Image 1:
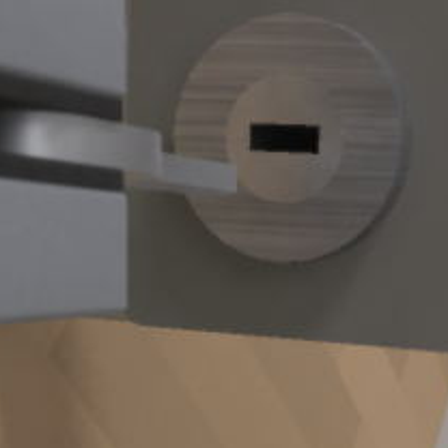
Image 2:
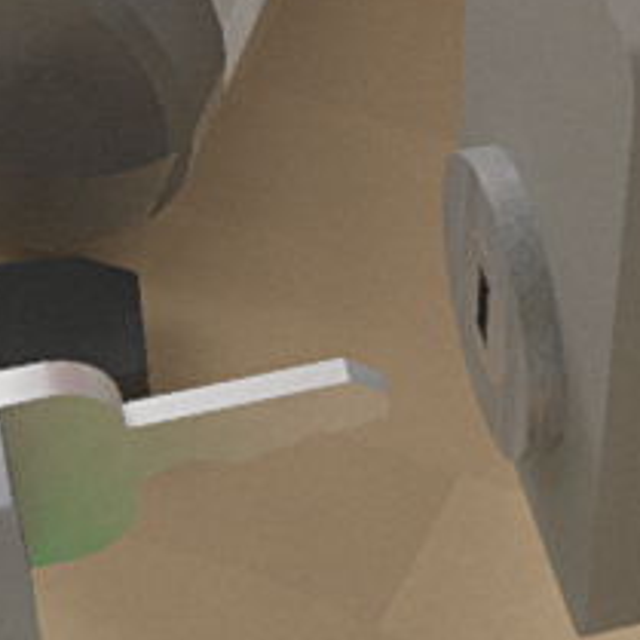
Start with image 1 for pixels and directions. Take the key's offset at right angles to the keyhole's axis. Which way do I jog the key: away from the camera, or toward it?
toward
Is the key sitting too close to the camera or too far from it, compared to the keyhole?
Too far
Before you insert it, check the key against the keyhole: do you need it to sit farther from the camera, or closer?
Closer
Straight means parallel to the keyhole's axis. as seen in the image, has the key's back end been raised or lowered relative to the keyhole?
it's been raised.
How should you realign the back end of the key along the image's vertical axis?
Tilt it down
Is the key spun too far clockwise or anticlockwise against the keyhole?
anticlockwise
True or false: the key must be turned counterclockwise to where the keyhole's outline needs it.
False
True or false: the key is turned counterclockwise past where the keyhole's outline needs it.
True
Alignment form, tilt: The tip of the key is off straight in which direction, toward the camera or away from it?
The tip is off straight by 4° toward the camera.
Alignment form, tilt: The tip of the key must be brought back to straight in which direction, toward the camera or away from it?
The tip must be brought back 4° away from the camera.
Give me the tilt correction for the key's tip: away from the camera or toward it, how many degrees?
Away from the camera, 4°
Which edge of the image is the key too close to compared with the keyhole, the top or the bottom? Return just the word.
bottom
